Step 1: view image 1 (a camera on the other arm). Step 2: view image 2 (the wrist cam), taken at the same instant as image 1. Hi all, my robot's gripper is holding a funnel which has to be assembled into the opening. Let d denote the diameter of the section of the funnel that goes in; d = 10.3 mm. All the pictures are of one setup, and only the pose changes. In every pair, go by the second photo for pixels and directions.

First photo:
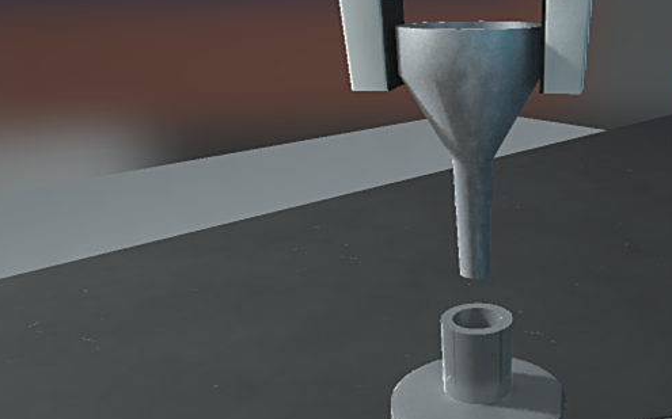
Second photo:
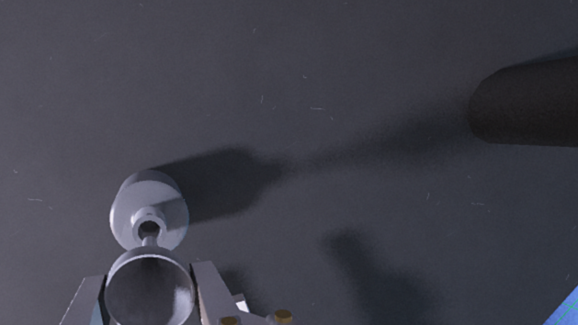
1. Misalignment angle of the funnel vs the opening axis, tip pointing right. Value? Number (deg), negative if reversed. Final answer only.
0.0

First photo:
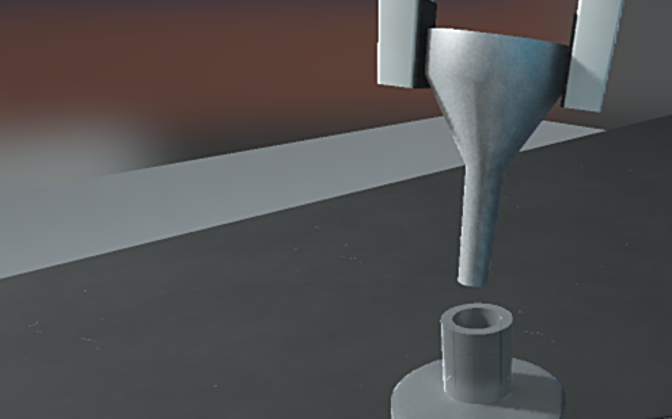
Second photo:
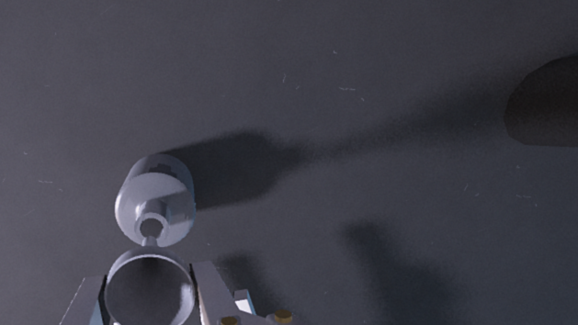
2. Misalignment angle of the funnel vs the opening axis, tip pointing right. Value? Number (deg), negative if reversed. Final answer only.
-3.5

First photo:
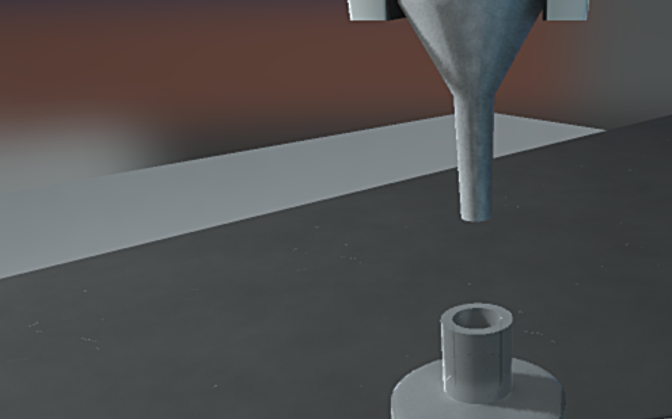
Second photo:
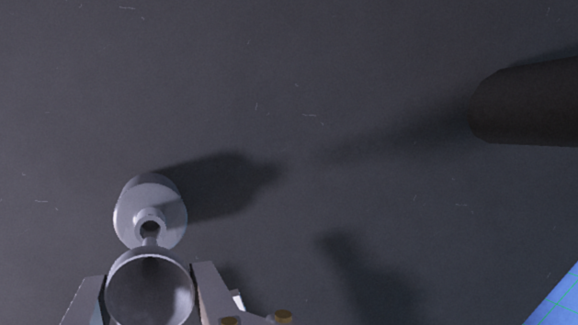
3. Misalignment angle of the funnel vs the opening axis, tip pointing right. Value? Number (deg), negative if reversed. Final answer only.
0.1
